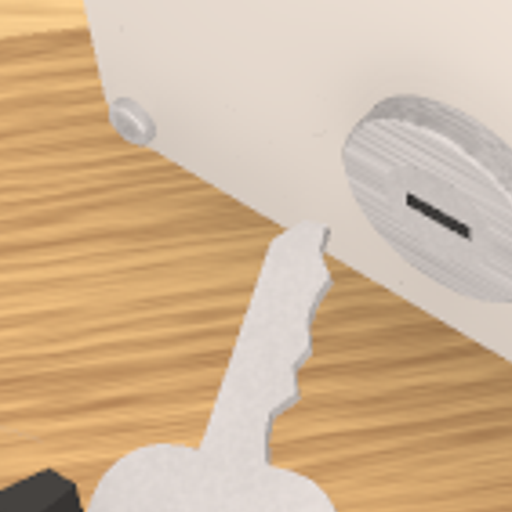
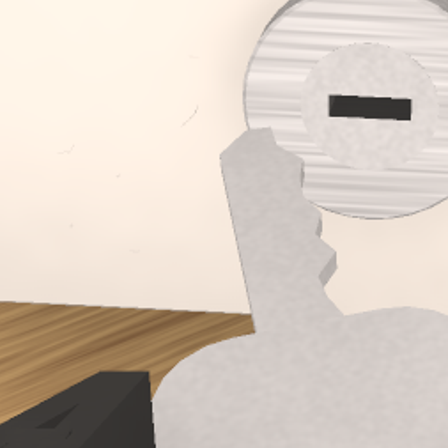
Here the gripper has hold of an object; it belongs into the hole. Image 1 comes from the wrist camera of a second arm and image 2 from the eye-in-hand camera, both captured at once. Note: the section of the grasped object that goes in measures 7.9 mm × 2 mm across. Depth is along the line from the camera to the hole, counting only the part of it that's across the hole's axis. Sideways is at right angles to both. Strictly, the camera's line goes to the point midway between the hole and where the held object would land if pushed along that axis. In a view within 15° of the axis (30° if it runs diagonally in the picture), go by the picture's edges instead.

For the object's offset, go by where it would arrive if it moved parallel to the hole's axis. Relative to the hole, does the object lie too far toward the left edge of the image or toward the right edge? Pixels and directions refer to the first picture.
It lies too far toward the left edge.
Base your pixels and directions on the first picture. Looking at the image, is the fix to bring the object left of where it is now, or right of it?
The fix is to bring it right.
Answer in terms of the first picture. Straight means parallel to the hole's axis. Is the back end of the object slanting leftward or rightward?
It slants rightward.
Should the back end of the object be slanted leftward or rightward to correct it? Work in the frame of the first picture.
It should be slanted leftward.
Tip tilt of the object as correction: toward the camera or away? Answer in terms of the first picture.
As correction, the tip should be tilted 3° away from the camera.
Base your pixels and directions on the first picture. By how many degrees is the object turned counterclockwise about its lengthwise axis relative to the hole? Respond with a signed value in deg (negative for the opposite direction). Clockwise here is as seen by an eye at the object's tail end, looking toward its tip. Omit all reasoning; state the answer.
3
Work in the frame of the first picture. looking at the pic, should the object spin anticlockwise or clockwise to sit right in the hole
clockwise
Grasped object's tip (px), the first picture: (317, 226)
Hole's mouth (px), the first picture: (438, 216)
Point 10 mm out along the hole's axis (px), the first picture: (382, 278)
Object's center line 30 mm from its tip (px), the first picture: (229, 489)
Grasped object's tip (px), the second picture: (258, 137)
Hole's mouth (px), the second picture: (369, 107)
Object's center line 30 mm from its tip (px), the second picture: (315, 362)
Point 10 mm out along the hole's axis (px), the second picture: (356, 149)
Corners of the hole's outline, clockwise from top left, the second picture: (328, 94), (411, 98), (411, 120), (328, 116)
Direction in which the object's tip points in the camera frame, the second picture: [-0.31, -0.54, 0.78]
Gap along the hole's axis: 9 mm
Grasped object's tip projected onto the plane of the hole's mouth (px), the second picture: (275, 101)
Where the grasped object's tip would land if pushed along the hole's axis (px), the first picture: (366, 174)
